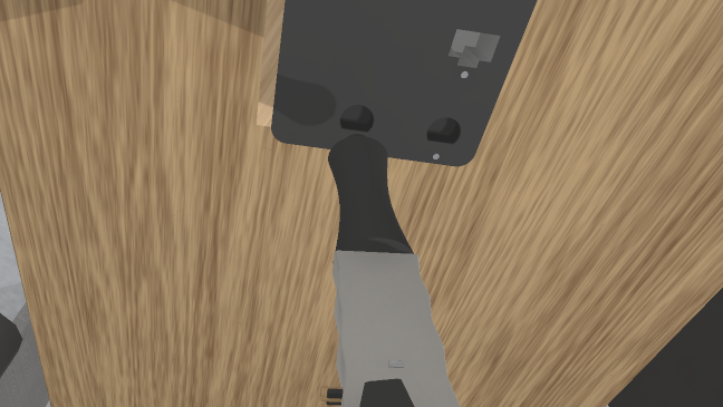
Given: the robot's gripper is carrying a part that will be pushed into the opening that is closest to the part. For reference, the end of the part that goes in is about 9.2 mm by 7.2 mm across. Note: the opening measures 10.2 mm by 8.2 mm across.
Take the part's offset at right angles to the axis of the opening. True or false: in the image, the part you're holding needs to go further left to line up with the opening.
False
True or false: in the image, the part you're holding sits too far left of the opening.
True
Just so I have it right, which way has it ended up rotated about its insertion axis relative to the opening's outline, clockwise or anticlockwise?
Anticlockwise
